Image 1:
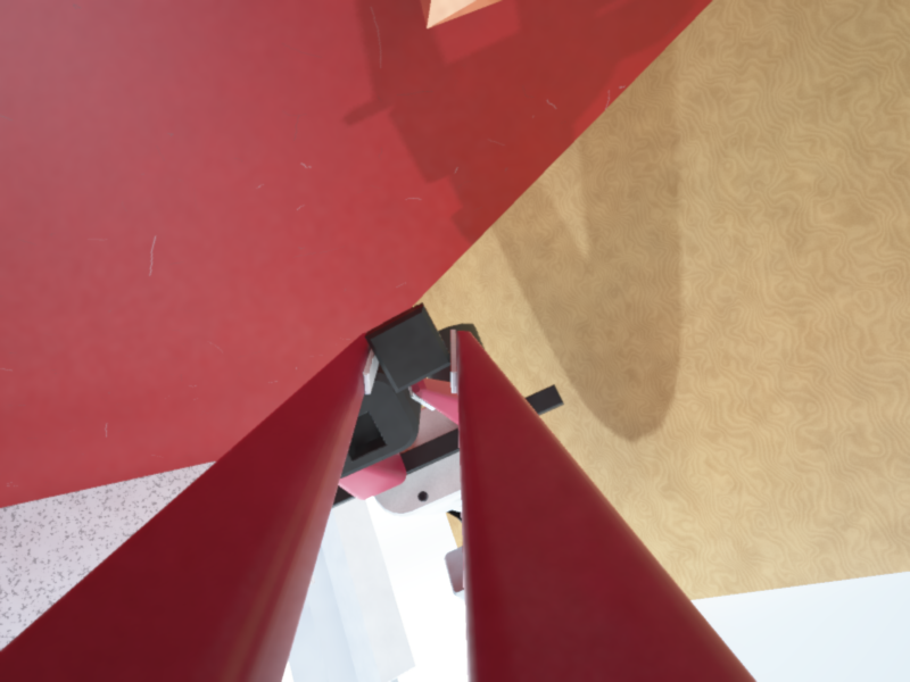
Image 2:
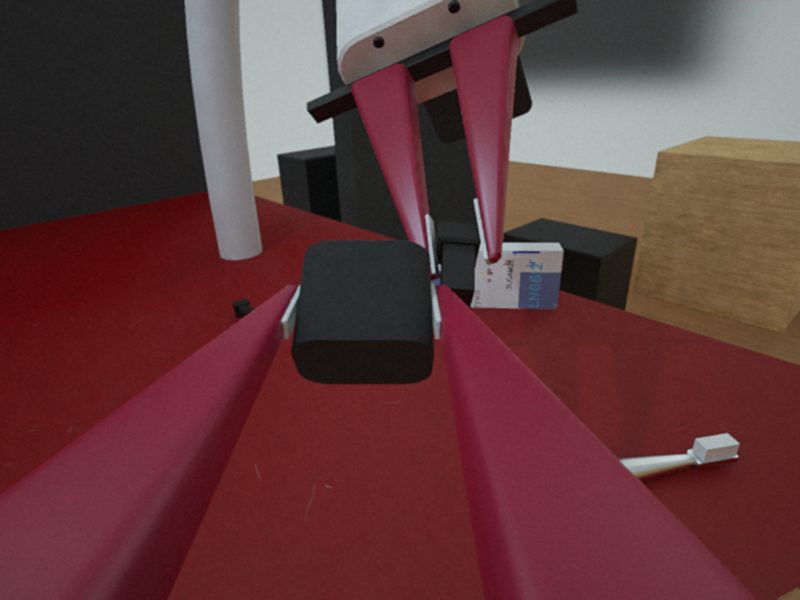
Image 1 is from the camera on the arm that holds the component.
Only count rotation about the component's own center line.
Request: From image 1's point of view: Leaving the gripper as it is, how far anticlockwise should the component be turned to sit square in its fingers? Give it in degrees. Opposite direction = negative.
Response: -27

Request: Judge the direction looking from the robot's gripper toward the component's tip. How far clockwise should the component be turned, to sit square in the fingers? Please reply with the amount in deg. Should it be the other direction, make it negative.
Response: 27

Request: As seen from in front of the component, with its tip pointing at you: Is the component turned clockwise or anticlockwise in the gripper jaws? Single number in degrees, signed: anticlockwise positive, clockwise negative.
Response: -27

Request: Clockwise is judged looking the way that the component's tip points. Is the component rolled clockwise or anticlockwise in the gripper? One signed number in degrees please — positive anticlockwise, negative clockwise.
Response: 27
